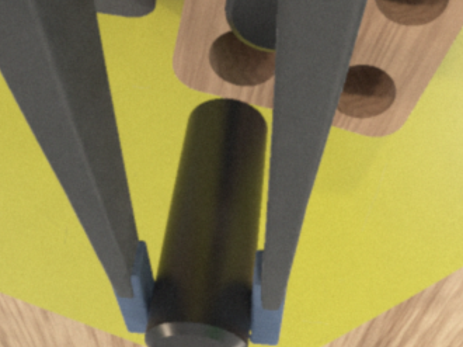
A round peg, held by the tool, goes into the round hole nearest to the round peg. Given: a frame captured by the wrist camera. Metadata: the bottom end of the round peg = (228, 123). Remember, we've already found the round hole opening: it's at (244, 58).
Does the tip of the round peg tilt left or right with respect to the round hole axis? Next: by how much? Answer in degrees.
0°
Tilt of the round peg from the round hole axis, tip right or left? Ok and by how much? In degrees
0°
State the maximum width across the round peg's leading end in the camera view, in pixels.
67
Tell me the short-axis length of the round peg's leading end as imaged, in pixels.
48
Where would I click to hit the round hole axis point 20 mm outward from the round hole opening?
(239, 91)
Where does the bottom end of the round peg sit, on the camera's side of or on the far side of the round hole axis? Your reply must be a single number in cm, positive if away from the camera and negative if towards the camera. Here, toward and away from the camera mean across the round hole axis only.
-0.06
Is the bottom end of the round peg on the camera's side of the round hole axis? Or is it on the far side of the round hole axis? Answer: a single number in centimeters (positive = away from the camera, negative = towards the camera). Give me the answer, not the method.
-0.06
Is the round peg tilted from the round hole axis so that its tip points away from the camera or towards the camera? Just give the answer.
towards
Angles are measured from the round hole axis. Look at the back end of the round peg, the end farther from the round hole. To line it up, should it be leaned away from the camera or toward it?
Toward it
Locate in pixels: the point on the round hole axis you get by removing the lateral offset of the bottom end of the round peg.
(234, 126)
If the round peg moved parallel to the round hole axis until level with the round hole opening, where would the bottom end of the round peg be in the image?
(238, 56)
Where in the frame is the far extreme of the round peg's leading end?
(224, 146)
